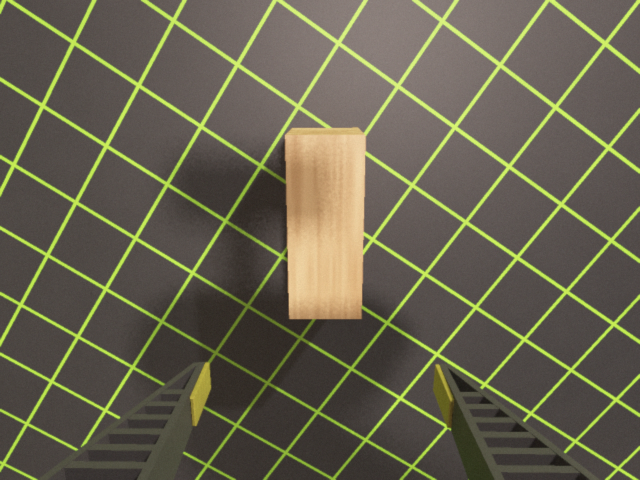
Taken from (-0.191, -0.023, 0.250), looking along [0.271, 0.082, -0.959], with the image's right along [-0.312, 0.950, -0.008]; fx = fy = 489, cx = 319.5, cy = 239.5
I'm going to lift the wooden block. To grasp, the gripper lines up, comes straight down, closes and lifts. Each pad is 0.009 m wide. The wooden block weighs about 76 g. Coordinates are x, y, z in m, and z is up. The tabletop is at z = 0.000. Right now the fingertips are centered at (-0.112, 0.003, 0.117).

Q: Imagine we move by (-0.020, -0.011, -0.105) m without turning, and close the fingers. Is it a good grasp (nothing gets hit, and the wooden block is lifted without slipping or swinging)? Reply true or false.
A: true

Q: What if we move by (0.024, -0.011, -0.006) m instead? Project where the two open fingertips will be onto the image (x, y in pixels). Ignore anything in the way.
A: (163, 416) and (371, 418)

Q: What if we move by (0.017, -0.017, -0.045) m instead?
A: (182, 338) and (353, 339)

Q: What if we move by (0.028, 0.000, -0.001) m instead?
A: (189, 445) and (401, 447)

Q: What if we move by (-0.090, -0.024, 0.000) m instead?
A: (209, 54) and (480, 55)
